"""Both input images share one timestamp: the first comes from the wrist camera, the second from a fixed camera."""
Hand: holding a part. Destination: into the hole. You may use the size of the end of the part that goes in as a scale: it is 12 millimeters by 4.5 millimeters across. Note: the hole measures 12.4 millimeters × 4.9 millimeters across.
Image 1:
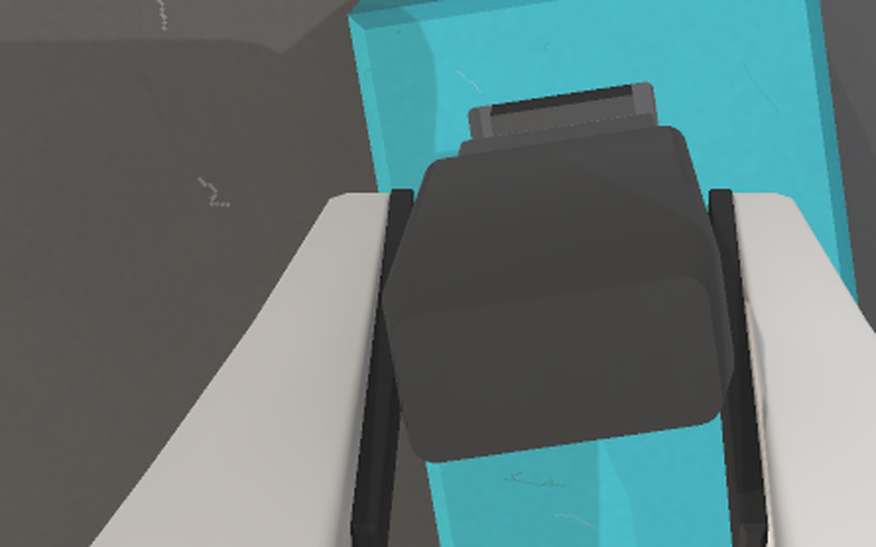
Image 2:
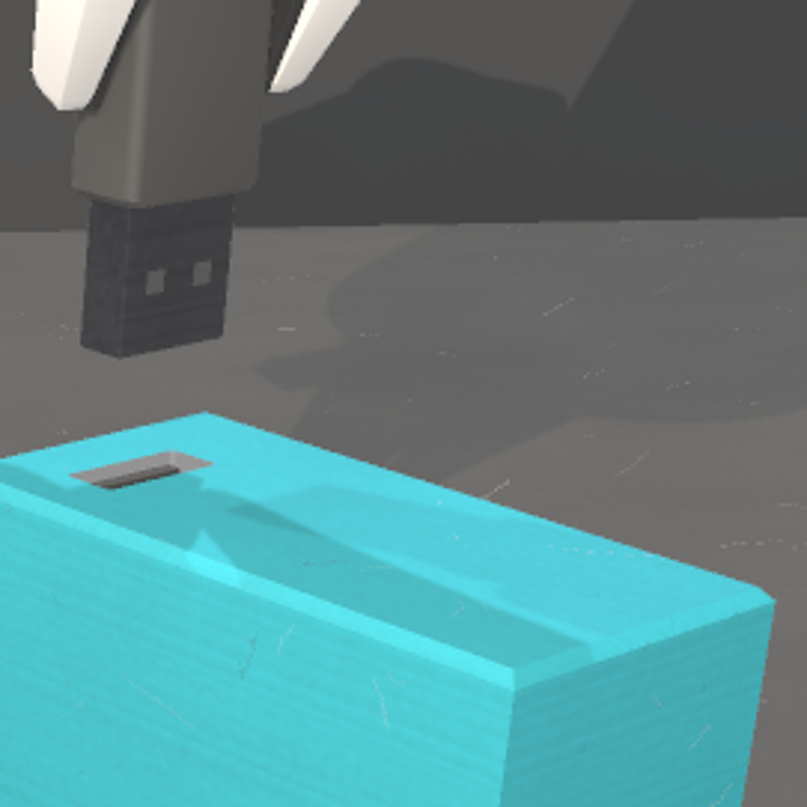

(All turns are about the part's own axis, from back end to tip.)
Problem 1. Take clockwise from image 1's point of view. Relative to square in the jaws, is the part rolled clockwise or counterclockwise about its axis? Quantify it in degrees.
8.6 deg counterclockwise
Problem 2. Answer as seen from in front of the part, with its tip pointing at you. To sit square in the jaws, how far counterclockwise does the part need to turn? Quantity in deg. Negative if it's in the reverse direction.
8.6
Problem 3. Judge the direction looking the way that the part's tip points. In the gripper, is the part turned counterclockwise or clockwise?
Counterclockwise
